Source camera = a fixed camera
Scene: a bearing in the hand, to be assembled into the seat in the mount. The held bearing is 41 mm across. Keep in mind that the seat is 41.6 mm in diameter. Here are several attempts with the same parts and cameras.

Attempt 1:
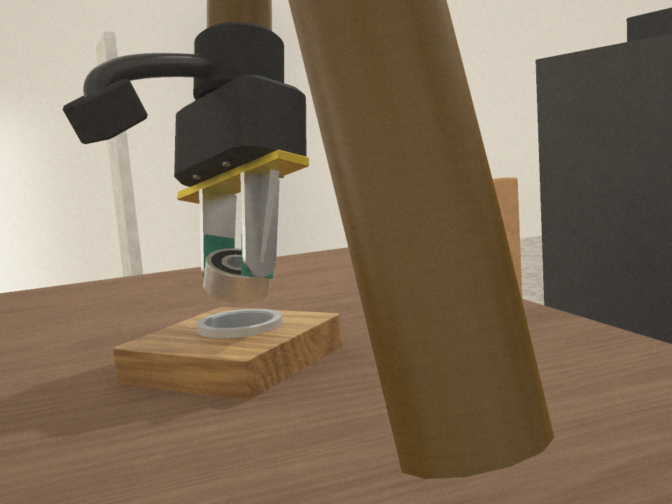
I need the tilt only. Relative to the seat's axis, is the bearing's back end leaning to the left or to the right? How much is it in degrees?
11° right
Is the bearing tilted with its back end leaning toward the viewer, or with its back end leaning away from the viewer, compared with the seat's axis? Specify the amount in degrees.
17° toward
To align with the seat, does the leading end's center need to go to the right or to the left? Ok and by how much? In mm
0 mm
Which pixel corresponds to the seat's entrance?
[239, 318]
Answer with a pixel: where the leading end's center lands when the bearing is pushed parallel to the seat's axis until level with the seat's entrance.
[239, 318]

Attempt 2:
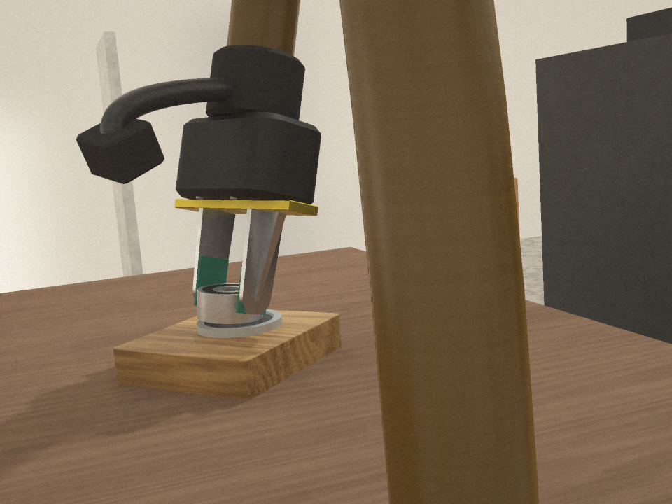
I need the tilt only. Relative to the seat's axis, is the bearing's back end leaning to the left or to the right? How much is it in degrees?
5° right
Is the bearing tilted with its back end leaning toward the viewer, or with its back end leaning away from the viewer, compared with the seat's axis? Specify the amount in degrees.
1° away
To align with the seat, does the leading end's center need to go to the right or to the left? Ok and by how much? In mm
6 mm right
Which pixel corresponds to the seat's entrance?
[239, 318]
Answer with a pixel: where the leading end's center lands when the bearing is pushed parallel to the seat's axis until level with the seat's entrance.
[230, 319]

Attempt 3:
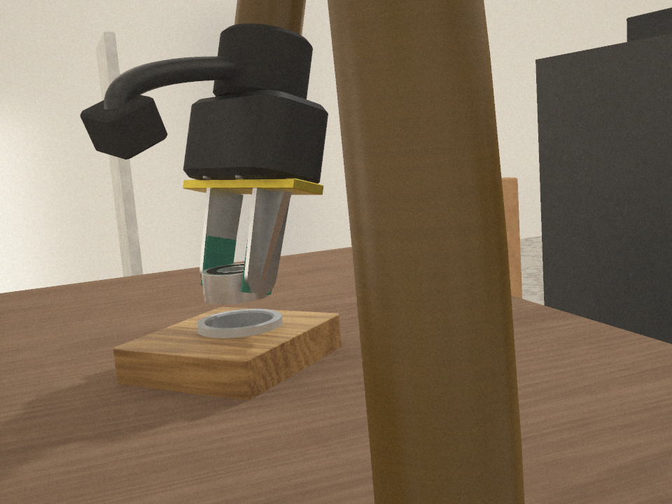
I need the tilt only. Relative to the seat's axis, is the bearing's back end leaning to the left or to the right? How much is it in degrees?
0°
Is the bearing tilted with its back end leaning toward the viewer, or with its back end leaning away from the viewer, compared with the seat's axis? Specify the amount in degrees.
0°
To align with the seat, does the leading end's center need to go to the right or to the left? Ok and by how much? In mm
0 mm
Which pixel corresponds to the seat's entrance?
[239, 318]
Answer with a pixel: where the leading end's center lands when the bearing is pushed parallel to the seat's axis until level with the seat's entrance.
[239, 318]
